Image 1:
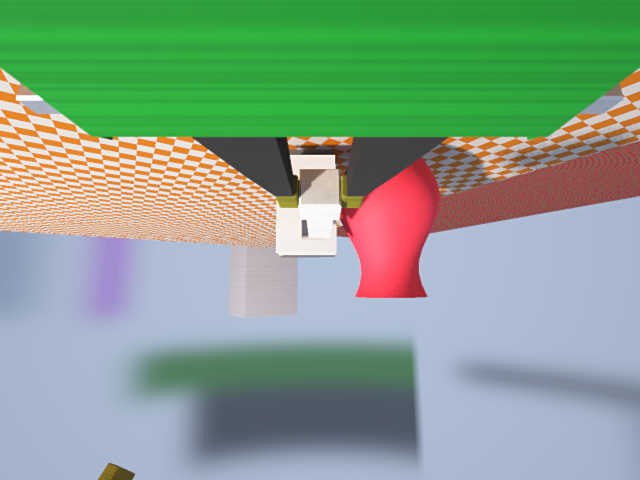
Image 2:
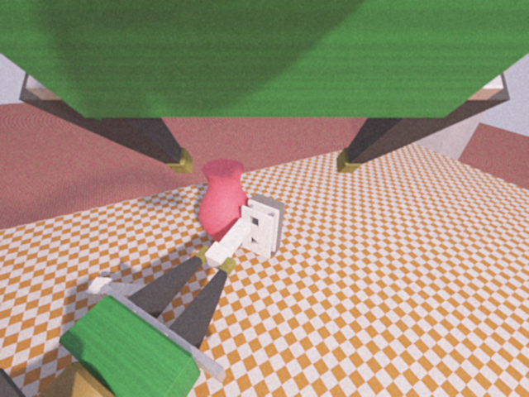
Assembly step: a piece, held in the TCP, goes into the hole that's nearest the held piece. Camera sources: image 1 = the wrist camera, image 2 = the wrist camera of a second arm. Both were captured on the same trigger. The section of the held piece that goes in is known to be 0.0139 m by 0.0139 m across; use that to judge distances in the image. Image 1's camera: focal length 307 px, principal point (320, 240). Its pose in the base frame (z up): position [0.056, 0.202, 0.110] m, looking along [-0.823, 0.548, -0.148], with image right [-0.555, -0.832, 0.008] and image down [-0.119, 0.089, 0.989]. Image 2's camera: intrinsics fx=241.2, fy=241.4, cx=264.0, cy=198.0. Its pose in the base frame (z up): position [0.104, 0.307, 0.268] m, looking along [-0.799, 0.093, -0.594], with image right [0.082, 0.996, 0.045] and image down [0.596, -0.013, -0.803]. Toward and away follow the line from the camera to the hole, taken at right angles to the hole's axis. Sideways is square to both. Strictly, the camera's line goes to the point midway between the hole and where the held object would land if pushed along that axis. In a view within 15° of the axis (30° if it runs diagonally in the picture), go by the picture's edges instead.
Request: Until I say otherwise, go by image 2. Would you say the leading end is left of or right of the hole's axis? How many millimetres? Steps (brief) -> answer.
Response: Leading end at (245, 223), hole at (253, 221)
Gap along the axis ≈ 8.7 mm
Pushed straight in, it lands at (249, 219)
Its miss has a component of 3.9 px left
Scale that way ≈ 0.83 px/mm
Offset = 3.9 / 0.83 = 4.7 mm
Final answer: Left, 4.7 mm
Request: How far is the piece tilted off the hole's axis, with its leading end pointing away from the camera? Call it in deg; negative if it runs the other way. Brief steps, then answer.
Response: If it were straight, the piece would be seen about 52° from end-on
It's seen about 58° from end-on
Its rear end leans 58 - 52 = 6° away from the camera, so its leading end points towards the camera
Final answer: -6
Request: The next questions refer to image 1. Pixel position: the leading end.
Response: (319, 227)
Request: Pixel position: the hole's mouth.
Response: (312, 229)
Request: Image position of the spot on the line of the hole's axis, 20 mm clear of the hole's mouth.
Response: (311, 223)
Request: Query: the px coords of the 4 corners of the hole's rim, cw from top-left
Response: (301, 218), (322, 218), (322, 239), (301, 240)
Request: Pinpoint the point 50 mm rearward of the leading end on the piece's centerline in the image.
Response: (319, 196)
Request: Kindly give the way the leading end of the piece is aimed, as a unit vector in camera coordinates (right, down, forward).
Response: [0.00, 0.27, 0.96]
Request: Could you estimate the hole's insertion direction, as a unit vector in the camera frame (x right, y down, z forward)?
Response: [0.00, 0.15, 0.99]
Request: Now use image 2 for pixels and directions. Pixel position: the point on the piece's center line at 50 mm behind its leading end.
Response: (220, 255)
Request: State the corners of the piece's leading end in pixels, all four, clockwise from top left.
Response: (240, 217), (250, 222), (251, 229), (241, 225)
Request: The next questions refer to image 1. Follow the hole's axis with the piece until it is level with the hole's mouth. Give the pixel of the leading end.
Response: (319, 230)
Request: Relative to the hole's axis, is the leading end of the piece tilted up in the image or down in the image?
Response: Down
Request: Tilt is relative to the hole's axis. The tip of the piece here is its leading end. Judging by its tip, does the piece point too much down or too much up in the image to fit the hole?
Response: down
